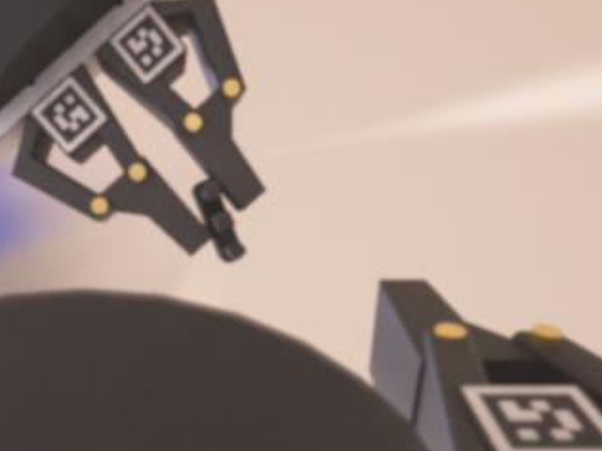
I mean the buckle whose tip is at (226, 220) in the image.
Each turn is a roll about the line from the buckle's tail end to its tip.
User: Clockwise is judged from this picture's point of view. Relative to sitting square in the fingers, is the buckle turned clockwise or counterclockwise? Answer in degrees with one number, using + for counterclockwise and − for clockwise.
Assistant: -18.1
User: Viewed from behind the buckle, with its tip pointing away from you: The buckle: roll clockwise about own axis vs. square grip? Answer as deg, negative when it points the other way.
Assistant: -18.1
